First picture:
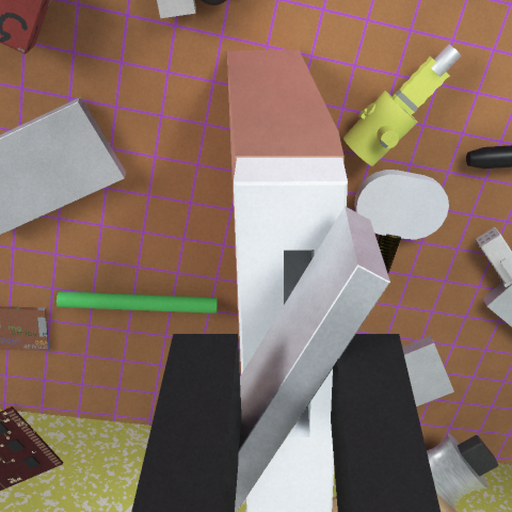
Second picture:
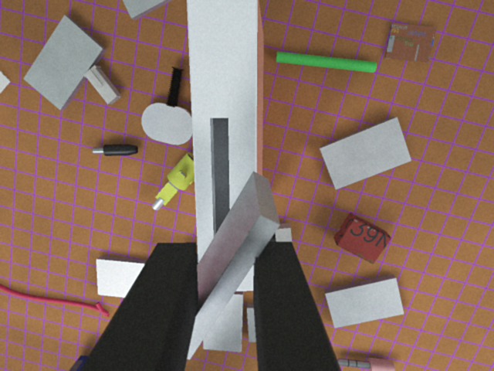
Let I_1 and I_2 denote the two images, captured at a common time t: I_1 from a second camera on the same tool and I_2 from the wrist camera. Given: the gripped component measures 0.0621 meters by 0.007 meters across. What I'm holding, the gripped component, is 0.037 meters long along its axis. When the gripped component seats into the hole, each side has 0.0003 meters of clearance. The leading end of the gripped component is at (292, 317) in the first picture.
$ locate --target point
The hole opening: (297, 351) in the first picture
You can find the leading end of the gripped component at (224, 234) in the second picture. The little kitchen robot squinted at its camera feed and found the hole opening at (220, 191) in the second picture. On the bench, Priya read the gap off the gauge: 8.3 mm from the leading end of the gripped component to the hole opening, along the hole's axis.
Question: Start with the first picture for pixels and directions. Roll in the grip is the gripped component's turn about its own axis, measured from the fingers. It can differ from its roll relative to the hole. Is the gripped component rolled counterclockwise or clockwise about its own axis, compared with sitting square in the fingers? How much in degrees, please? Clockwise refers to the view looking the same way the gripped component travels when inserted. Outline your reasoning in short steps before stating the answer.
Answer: Across its leading end, its midline runs from (280, 311) to (304, 323)
Square in the fingers, that would run from (278, 317) to (306, 317)
So it's rolled about 29° clockwise
So: 29 degrees clockwise

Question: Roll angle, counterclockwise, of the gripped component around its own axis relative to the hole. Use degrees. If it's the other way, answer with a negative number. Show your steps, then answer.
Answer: Across its leading end, its midline runs from (280, 311) to (304, 323)
Matched to the hole, that would run from (278, 317) to (306, 317)
So it's rolled about 29° clockwise
So: -29

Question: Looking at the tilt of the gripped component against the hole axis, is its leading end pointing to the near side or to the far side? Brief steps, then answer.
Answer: Leading end at (292, 317)
30 mm back along its center line: (291, 382)
If it were straight, that would be at (294, 399)
The difference has a component of 16.3 px to the near side
At about 3.72 px/mm, that's 16.3 / 3.72 = 4.4 mm
Its rear end leans asin(4.4 / 30) = 8° that way, so its leading end points to the far side
So: Far side

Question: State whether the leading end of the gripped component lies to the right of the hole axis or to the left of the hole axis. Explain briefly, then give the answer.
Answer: Leading end at (292, 317), hole at (297, 351)
Gap along the axis ≈ 8.3 mm
Pushed straight in, it lands at (291, 298)
Its miss has a component of 4.3 px left
Scale that way ≈ 3.79 px/mm
Offset = 4.3 / 3.79 = 1.1 mm
So: Left

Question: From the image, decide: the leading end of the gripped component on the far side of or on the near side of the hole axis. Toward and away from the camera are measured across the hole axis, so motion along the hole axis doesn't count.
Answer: Near side

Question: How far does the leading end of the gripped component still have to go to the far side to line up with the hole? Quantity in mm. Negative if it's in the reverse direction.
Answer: 17.0
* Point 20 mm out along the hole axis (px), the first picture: (299, 401)
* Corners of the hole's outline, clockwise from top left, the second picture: (209, 118), (228, 117), (230, 256), (214, 257)
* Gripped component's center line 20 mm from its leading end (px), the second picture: (222, 263)
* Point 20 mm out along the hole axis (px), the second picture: (217, 205)
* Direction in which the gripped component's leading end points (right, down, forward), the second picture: [-0.04, -0.39, 0.92]
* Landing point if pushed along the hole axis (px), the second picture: (225, 227)

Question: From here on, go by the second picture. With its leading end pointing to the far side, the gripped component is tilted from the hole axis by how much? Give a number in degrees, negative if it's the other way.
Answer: -8

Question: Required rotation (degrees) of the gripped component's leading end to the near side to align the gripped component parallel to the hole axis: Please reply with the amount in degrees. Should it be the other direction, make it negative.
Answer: -8
